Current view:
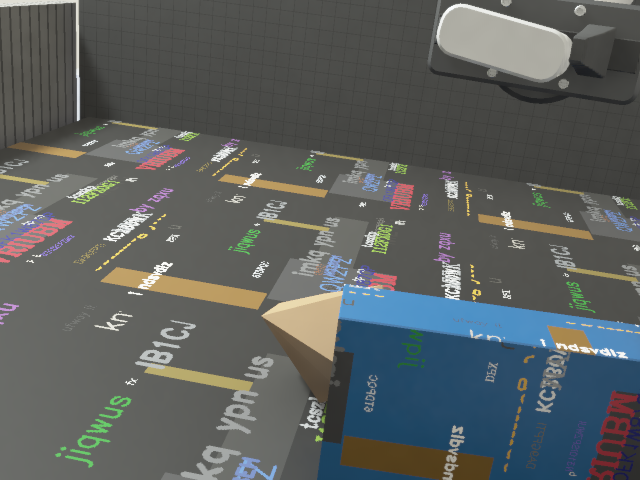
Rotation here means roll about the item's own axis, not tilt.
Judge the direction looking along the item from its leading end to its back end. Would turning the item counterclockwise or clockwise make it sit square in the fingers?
counterclockwise
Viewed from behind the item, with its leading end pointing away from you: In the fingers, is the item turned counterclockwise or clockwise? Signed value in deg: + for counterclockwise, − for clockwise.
+7.7
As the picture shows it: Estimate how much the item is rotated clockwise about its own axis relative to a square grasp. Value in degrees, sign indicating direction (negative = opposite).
+7.7
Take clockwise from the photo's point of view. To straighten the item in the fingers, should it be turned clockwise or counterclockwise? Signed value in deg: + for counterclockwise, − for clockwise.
+7.7
